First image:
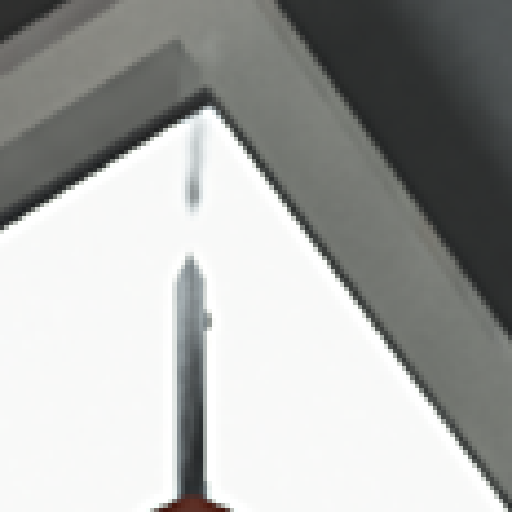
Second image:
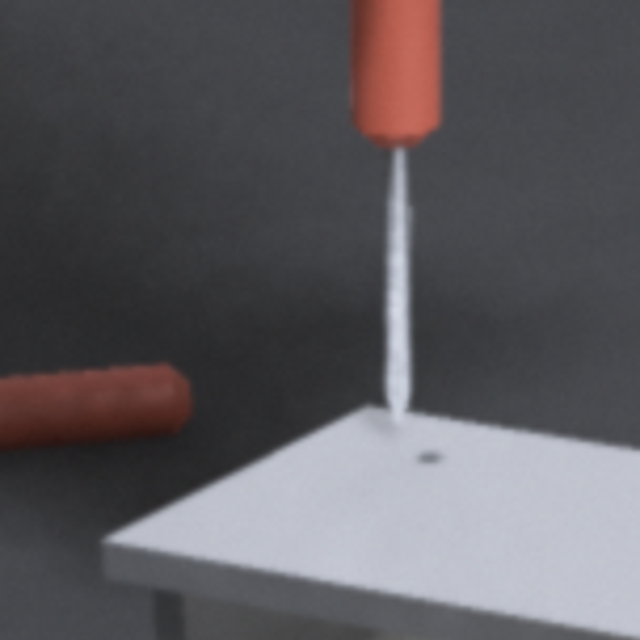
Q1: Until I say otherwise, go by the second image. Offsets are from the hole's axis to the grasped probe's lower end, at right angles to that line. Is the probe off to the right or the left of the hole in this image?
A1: The left
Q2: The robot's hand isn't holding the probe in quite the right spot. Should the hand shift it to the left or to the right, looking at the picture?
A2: It should shift it to the right.
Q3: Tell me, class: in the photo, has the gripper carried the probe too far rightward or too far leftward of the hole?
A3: It has carried it too far leftward.
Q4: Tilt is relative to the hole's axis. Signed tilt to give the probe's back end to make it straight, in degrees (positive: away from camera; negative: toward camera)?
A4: +6°
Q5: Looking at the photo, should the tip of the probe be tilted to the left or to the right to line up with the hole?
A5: To the right.
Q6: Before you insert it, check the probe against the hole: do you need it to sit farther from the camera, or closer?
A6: Closer
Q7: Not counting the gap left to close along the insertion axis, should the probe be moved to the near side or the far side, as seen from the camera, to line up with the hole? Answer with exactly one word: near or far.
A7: near
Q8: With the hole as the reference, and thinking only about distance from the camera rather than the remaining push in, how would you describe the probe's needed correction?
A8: Closer to the camera
